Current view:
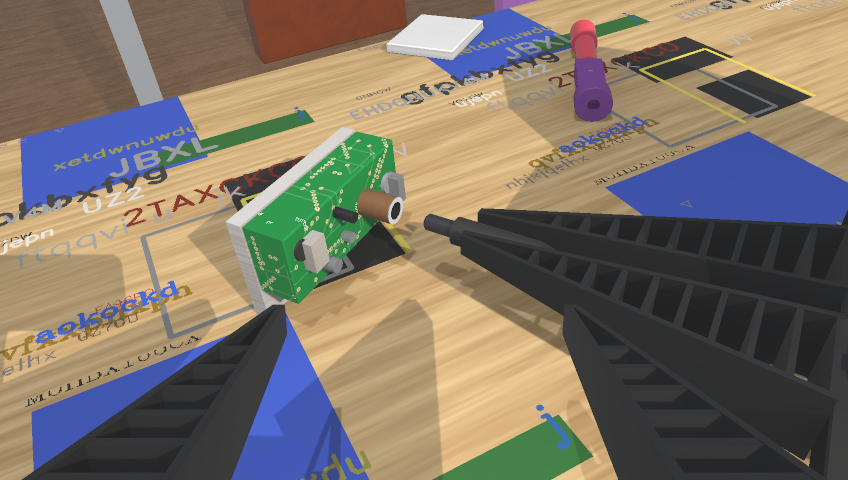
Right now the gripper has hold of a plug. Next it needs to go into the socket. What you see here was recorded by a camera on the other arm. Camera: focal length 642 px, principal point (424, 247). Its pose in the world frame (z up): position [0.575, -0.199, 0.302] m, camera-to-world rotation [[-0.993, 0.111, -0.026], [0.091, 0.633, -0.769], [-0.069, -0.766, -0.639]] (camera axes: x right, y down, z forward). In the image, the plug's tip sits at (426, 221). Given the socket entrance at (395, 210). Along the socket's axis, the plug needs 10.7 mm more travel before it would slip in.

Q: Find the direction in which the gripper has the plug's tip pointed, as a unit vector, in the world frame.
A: [0.80, -0.60, 0.00]

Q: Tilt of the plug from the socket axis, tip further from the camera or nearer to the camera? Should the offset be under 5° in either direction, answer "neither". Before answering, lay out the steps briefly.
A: If it were straight, the plug would be seen about 65° from end-on
It's seen about 63° from end-on
Its rear end leans 65 - 63 = 2° nearer to the camera, so its tip points further from the camera
=> neither

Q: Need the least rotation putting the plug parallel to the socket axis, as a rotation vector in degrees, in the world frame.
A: [0, 0, 2]

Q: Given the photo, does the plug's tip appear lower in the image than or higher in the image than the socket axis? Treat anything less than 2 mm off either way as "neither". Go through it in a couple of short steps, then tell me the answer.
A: Tip at (426, 221), socket at (395, 210)
Gap along the axis ≈ 10.7 mm
Pushed straight in, it lands at (398, 212)
Its miss has a component of 1.5 px toward the bottom of the picture
Scale that way ≈ 3.07 px/mm
Offset = 1.5 / 3.07 = 0.5 mm
=> neither

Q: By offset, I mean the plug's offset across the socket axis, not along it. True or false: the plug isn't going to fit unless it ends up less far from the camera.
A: True

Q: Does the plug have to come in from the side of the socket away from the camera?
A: Yes

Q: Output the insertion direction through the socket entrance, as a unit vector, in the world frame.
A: [0.82, -0.57, 0.00]

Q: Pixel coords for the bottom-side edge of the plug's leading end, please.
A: (424, 226)

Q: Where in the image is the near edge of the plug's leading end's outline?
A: (423, 220)

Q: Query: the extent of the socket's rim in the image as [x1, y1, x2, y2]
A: [390, 201, 400, 219]

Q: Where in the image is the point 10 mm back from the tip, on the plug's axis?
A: (453, 229)

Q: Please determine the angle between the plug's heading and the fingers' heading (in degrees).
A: 2

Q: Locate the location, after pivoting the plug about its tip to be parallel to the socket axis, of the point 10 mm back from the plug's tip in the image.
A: (454, 229)
